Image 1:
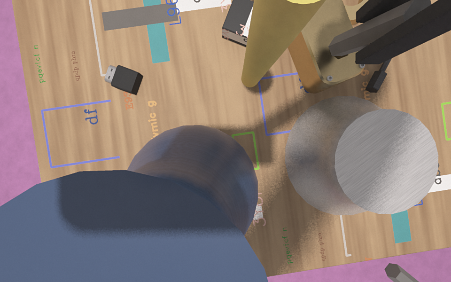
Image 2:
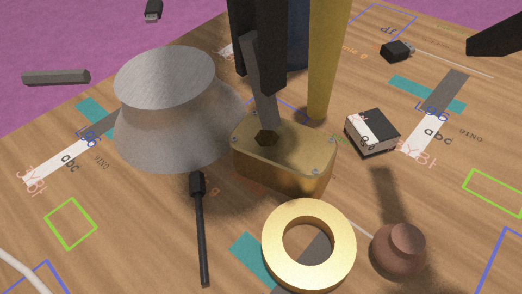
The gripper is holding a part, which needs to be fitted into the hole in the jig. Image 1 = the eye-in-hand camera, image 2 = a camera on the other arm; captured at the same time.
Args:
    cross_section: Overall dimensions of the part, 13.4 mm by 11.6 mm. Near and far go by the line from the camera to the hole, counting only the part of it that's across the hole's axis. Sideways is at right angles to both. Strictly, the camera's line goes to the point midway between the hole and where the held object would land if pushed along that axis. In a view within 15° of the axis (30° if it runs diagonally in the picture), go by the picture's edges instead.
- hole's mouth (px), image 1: [339, 48]
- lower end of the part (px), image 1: [337, 46]
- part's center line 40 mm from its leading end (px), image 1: [388, 27]
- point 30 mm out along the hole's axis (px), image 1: [372, 23]
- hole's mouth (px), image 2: [266, 137]
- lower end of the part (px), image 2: [271, 124]
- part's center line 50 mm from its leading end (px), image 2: [252, 44]
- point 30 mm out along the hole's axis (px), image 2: [264, 100]
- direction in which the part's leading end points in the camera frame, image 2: [0.21, 0.73, 0.65]
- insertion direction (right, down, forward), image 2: [0.05, 0.62, 0.78]
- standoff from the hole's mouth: 6.6 mm
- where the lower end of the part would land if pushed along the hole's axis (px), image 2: [271, 131]
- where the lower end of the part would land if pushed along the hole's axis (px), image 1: [332, 51]

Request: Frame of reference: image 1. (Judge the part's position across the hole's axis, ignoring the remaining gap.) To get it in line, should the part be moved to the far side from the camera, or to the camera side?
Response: To the far side from the camera, 5.4 mm.

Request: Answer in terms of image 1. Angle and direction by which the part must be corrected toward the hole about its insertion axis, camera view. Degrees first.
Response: 22° counterclockwise

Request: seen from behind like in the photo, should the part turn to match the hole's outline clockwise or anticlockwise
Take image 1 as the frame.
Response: anticlockwise

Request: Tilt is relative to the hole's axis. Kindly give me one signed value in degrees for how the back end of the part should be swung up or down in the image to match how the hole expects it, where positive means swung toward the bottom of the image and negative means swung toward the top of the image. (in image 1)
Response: -11°

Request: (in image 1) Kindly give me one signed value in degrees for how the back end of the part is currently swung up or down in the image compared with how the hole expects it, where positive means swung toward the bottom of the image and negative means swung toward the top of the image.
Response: +11°
